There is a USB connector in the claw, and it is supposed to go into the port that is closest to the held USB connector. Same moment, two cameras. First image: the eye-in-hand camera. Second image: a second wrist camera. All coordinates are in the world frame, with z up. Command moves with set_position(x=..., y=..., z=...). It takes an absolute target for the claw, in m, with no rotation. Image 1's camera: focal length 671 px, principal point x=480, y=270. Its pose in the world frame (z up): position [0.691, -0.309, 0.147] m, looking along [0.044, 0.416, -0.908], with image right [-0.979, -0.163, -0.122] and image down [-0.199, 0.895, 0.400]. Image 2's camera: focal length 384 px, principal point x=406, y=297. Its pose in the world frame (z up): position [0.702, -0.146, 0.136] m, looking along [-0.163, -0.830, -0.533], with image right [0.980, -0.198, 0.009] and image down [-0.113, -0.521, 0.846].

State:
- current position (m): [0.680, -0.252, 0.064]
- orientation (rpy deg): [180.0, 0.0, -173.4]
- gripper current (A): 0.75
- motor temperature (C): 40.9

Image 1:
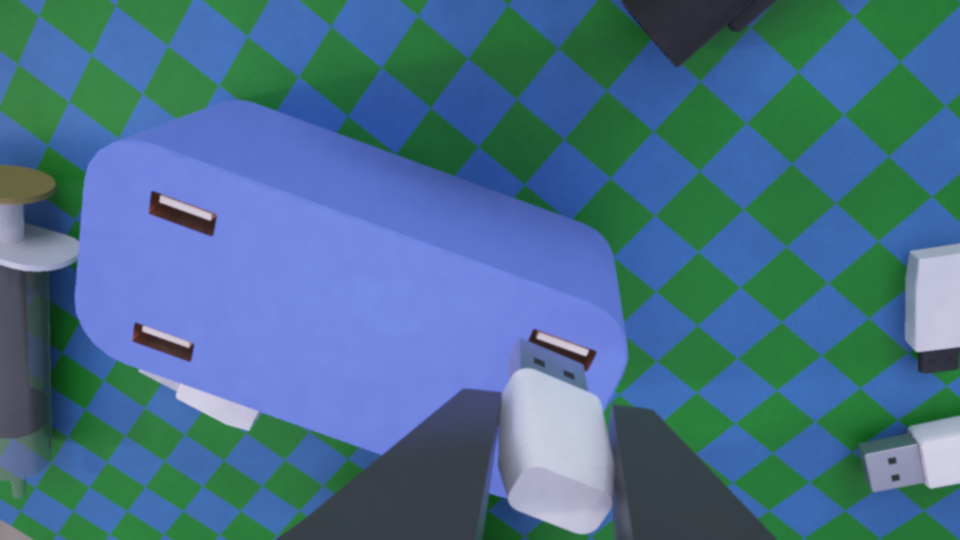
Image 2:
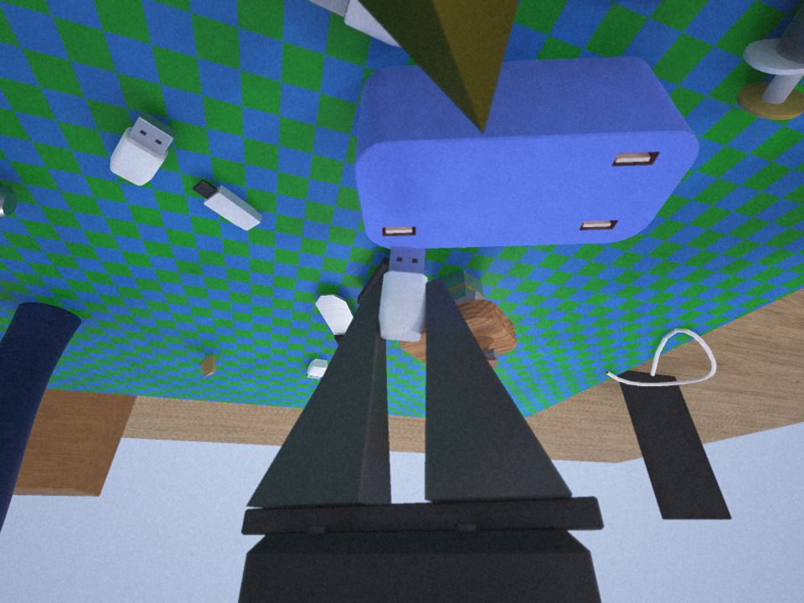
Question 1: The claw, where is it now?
[0.680, -0.252, 0.064]
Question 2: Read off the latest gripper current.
0.75 A
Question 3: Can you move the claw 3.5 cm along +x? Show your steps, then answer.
Now at [0.680, -0.252, 0.064]
Move by [0.035, 0.000, 0.000]
x: 0.680 + 0.035 = 0.715
y: -0.252 + 0.000 = -0.252
z: 0.064 + 0.000 = 0.064
Answer: set_position(x=0.715, y=-0.252, z=0.064)
